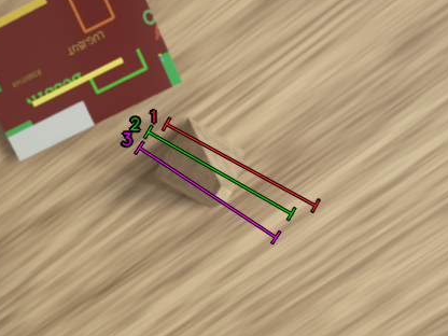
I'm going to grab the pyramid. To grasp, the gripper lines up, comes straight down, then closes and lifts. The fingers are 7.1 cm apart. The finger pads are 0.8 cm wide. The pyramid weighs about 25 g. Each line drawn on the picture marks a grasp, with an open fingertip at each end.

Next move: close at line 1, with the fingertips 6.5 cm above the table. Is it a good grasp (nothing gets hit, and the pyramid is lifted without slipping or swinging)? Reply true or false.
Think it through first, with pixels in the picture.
Open fingertips: (166, 124) and (315, 205)
Way in: clear.
Between the pads: nothing. They close 0.2 cm to the side of it.
Answer: false
